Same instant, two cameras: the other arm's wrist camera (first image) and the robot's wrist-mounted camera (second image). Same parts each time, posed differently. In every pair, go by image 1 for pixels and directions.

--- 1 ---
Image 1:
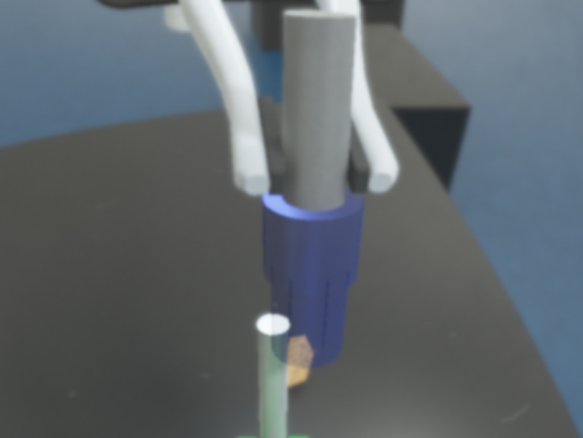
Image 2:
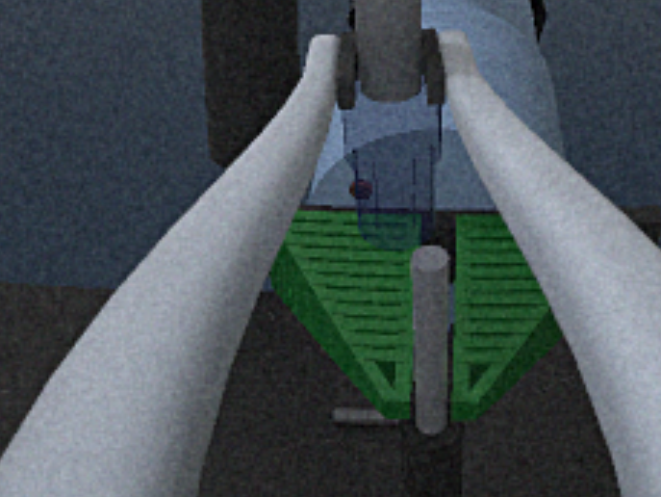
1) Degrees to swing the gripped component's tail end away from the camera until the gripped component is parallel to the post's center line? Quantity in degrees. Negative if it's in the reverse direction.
0
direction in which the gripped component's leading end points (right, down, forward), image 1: [-0.01, 0.76, 0.65]

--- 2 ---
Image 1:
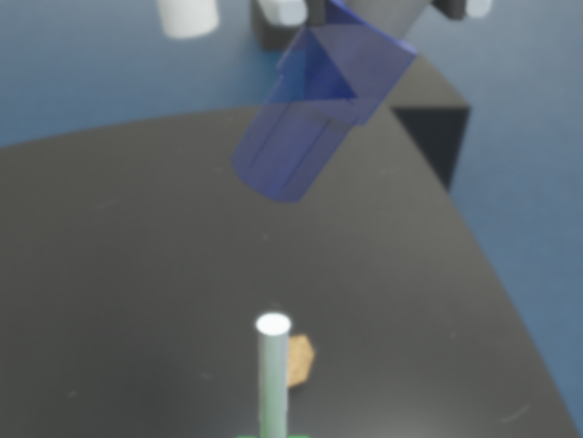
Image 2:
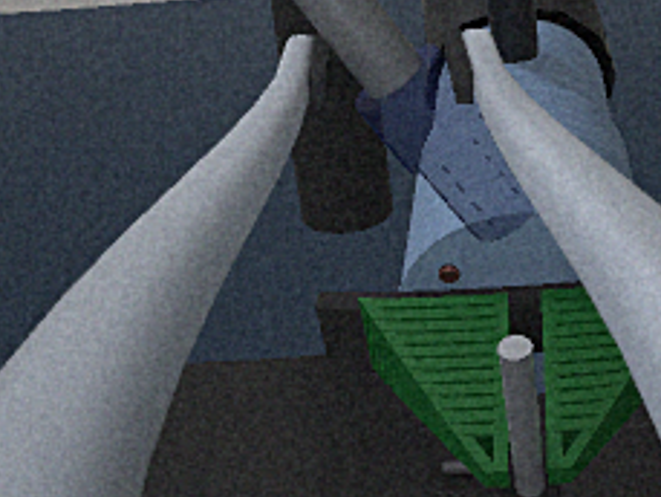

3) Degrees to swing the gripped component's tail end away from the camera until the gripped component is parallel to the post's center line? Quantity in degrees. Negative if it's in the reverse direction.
7
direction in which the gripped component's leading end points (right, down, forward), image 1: [-0.50, 0.59, 0.64]

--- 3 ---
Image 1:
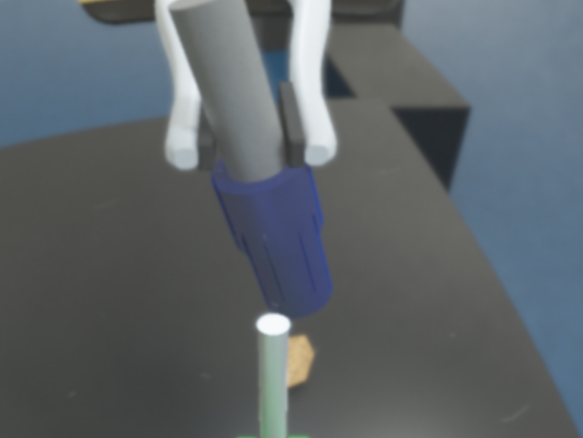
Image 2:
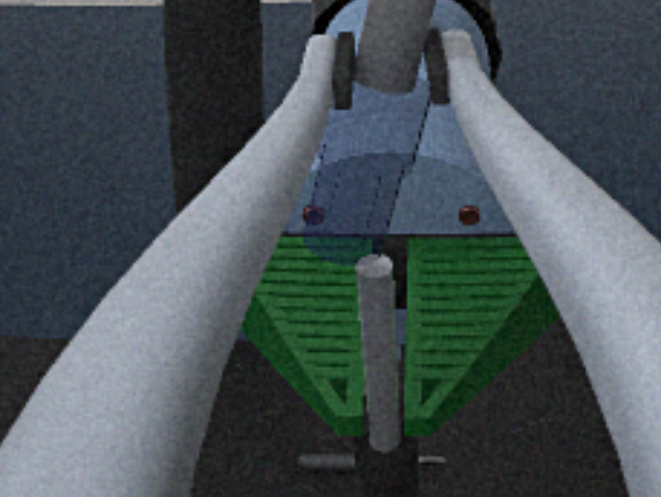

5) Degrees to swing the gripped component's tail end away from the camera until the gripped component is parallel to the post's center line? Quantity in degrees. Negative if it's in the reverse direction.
11
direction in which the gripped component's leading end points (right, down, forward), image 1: [0.23, 0.60, 0.76]

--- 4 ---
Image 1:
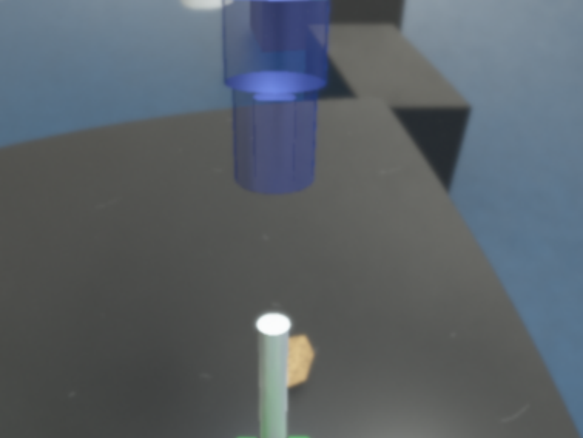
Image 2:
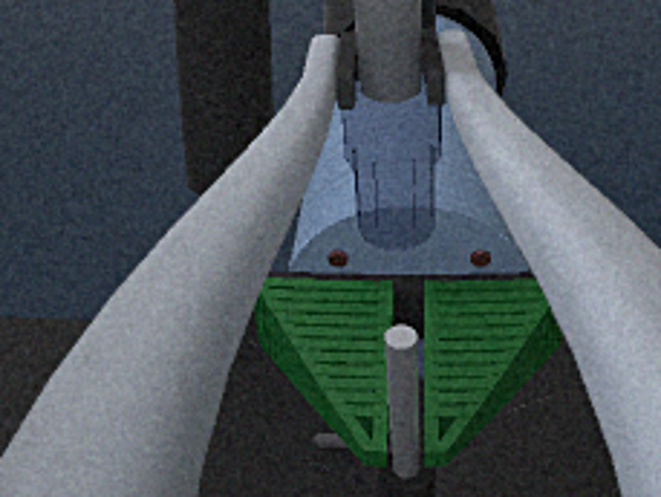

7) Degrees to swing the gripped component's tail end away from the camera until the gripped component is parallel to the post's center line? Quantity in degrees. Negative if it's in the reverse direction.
0
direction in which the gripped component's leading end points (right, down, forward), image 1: [-0.01, 0.76, 0.65]
